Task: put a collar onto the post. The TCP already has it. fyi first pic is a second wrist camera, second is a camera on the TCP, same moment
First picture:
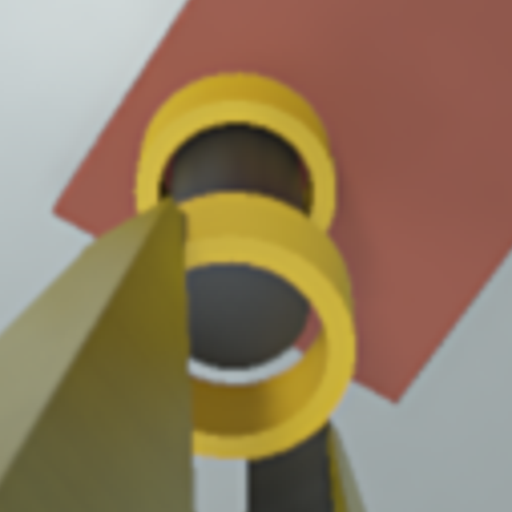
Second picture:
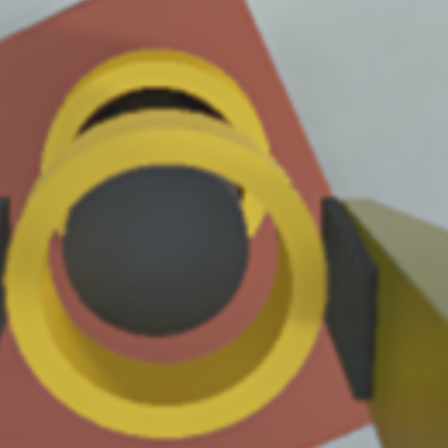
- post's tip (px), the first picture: [234, 304]
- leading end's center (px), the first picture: [234, 300]
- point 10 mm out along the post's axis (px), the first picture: [233, 344]
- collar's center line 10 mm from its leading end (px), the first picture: [230, 340]
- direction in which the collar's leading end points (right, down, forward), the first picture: [-0.01, -0.31, 0.95]
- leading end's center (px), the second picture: [163, 254]
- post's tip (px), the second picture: [156, 248]
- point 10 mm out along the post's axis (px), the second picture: [155, 277]
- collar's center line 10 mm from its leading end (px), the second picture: [165, 280]
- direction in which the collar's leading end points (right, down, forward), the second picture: [-0.03, -0.24, 0.97]
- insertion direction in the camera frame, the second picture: [0.00, -0.27, 0.96]
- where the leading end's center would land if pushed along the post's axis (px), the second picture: [163, 252]
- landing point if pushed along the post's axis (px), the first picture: [234, 298]
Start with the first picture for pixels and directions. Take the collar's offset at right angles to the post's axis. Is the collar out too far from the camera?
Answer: No
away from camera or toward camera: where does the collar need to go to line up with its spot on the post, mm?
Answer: away from camera, 0.8 mm
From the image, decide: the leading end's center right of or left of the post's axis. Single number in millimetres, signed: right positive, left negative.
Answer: -0.1
